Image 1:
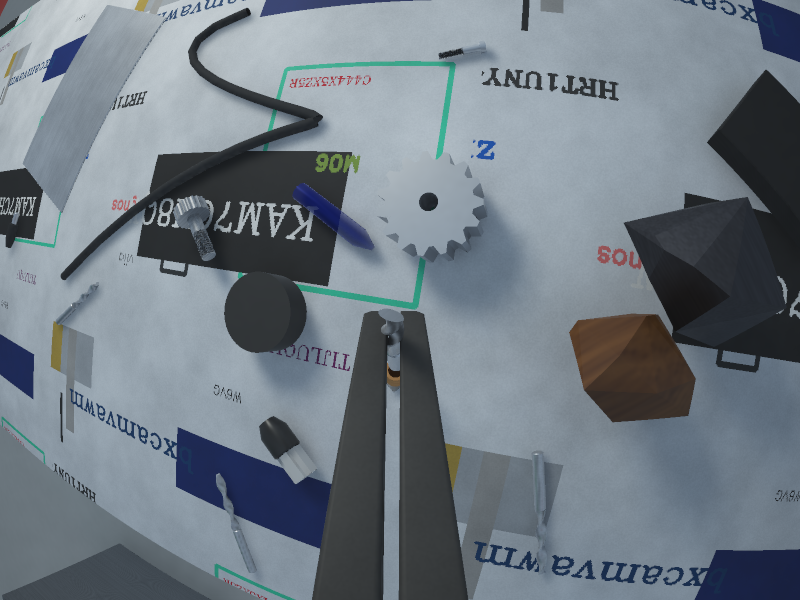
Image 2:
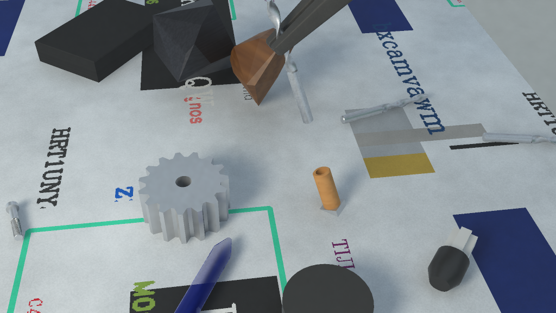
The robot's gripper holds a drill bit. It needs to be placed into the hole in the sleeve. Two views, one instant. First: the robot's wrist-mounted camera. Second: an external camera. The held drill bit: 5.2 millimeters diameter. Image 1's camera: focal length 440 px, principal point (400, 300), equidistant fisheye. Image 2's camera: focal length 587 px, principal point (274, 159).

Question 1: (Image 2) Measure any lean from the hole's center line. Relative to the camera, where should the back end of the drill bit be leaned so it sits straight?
Away from the camera
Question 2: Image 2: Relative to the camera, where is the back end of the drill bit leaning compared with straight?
Toward the camera
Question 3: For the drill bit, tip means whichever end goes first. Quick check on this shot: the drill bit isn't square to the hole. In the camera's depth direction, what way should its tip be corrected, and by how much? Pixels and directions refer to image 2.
Toward the camera, 2°
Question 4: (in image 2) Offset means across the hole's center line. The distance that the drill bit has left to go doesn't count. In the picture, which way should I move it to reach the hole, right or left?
left
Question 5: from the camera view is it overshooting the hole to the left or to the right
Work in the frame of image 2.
to the right
